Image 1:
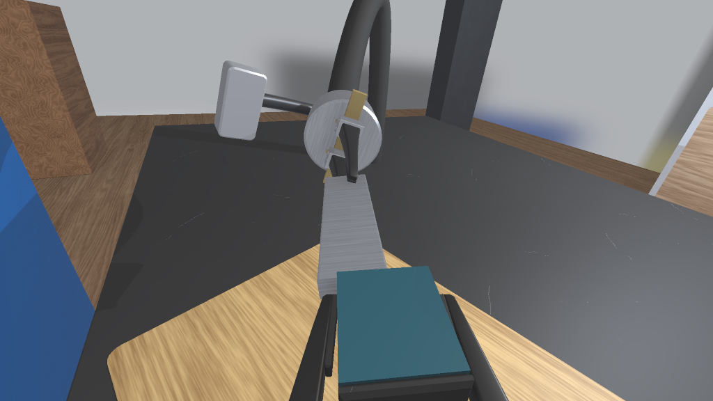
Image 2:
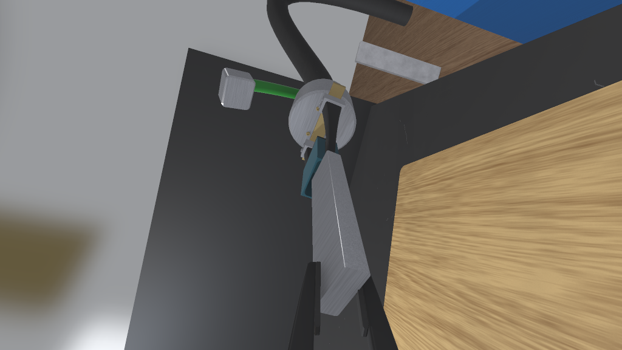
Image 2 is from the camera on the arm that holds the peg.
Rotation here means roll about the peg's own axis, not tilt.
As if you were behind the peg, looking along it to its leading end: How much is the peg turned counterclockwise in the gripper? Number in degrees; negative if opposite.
-23
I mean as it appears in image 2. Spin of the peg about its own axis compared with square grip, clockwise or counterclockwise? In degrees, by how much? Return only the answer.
Clockwise, 23°
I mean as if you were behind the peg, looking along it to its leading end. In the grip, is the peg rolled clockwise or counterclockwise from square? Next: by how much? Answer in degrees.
Clockwise, 23°
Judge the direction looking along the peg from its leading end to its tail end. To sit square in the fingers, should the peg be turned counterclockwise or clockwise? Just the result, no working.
Clockwise
